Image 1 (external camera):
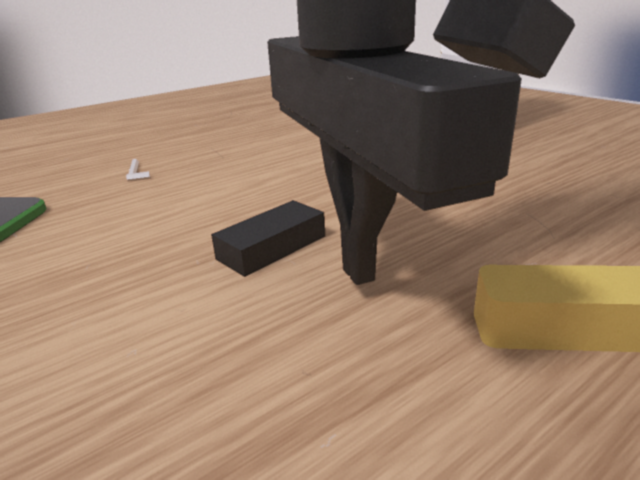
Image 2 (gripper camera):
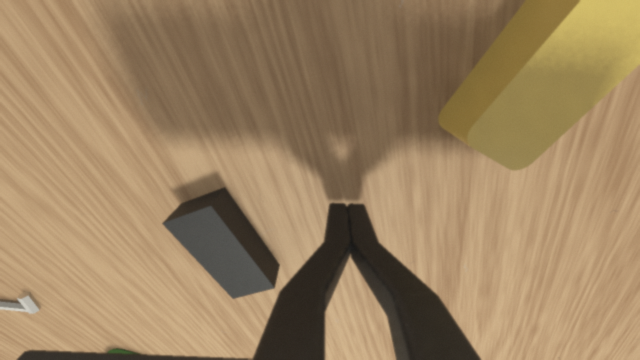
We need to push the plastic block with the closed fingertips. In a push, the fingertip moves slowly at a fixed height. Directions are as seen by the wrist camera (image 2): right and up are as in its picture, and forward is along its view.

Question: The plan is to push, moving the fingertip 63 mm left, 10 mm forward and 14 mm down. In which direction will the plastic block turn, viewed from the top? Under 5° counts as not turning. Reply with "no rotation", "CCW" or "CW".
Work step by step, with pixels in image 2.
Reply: The push goes from (346, 212) to (212, 239).
In image 2, it goes mostly left.
The center of mass is at (229, 247).
The push's line passes above the center of mass.
Pushing left, above the center of mass, turns it counterclockwise.
Answer: CCW
